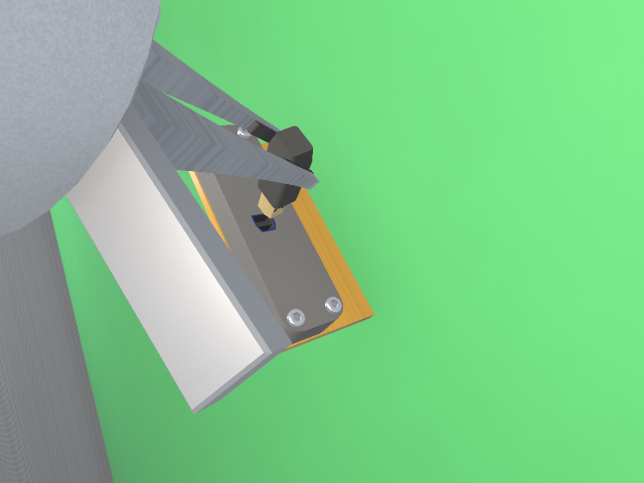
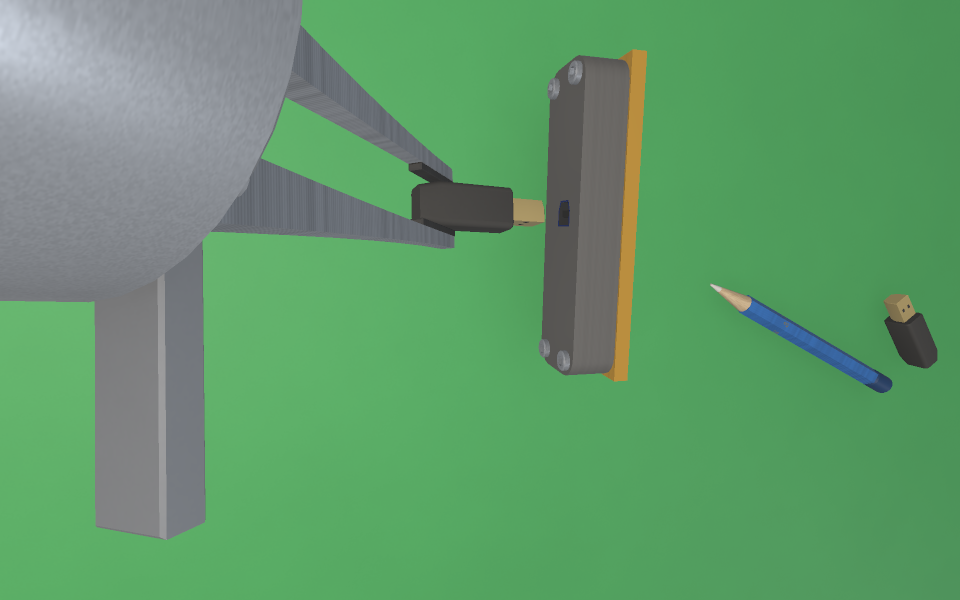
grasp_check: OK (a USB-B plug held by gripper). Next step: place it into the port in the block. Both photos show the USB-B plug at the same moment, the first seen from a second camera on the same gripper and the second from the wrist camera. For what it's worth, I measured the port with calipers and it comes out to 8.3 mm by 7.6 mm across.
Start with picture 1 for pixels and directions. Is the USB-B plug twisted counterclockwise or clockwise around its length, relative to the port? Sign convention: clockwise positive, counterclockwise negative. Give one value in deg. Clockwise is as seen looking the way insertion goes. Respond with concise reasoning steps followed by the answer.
Across its tip, its midline runs from (266, 202) to (276, 216)
Matched to the port, that would run from (267, 201) to (274, 216)
So it's rolled about 10° counterclockwise
=> -10

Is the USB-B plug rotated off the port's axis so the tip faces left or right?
right

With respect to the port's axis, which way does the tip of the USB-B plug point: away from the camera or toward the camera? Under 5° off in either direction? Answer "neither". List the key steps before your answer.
If it were straight, the USB-B plug would be seen about 42° from end-on
It's seen about 33° from end-on
Its tail end leans 42 - 33 = 9° toward the camera, so its tip points away from the camera
=> away

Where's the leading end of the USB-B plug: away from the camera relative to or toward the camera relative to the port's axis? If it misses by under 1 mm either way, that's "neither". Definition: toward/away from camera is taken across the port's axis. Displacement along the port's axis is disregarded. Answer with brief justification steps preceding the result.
Picture 1: tip at (271, 209), port at (264, 222)
Picture 2: tip at (538, 213), port at (564, 213)
Let g be the gap along the axis, d the offset away from picture 1's camera, and s the offset to the right in picture 1
s ≈ -0.5 mm
In picture 1 it looks 5.8 mm out along the axis: 0.65 g + 0.76 d = 5.8
In picture 2 it looks 8.3 mm out along the axis: 0.92 g + 0.28 d + 0.27 s = 8.3
Solving: g = 9.3 mm, d = -0.3 mm
=> neither

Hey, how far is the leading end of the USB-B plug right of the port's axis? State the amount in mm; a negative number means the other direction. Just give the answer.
-0.5
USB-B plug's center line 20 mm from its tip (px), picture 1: (281, 180)
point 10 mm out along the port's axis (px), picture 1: (273, 208)
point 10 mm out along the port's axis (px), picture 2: (535, 212)
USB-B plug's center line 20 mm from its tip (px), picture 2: (483, 209)
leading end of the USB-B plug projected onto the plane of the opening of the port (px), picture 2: (564, 214)
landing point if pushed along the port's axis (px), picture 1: (263, 222)
